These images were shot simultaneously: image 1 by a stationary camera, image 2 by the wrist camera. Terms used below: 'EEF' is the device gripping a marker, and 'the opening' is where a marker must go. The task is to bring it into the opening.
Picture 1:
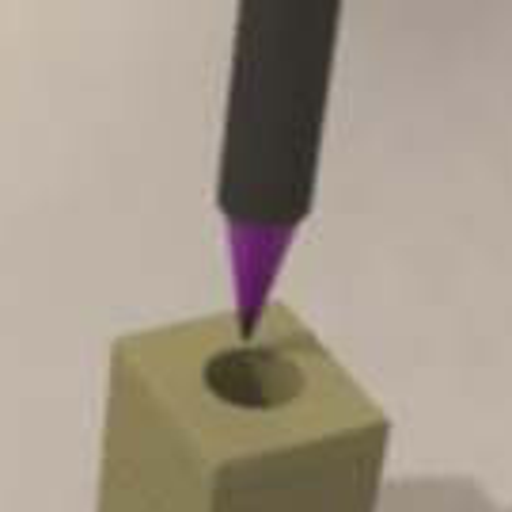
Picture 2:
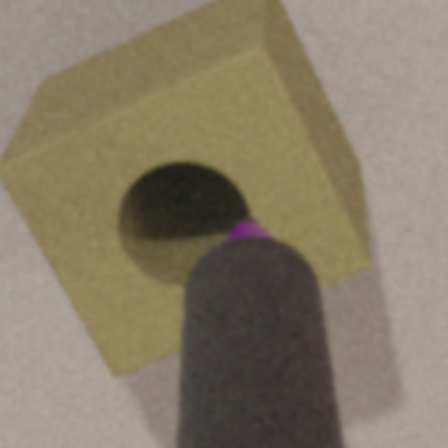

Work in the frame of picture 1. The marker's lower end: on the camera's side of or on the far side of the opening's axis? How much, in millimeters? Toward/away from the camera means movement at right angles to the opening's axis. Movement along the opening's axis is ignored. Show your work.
Picture 1: leading end at (245, 339), opening at (254, 378)
Picture 2: leading end at (248, 221), opening at (184, 224)
Let g be the gap along the axis, d the offset away from picture 1's camera, and s the offset to the right in picture 1
s ≈ -2.0 mm
In picture 1 it looks 5.4 mm out along the axis: 0.82 g + 0.57 d = 5.4
In picture 2 it looks 7.1 mm across the axis (right is positive): 1.0 d + 0.06 s = 7.1
Solving: g = 1.6 mm, d = 7.2 mm
So: Far side, 7.2 mm
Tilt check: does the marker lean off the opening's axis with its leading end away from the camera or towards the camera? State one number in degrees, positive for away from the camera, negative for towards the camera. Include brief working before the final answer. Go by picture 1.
Leading end at (245, 339)
50 mm back along its center line: (287, 22)
If it were straight, that would be at (288, 30)
The difference has a component of 8.6 px away from the camera
At about 3.62 px/mm, that's 8.6 / 3.62 = 2.4 mm
Its back end leans asin(2.4 / 50) = 3° that way, so its leading end points towards the camera
So: -3
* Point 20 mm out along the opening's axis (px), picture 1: (270, 262)
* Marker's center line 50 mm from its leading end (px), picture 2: (258, 424)
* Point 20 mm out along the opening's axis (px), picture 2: (172, 292)
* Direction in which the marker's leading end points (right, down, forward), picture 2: [-0.06, -0.36, 0.93]
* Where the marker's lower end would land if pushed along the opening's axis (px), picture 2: (248, 216)
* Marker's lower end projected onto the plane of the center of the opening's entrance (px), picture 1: (244, 348)
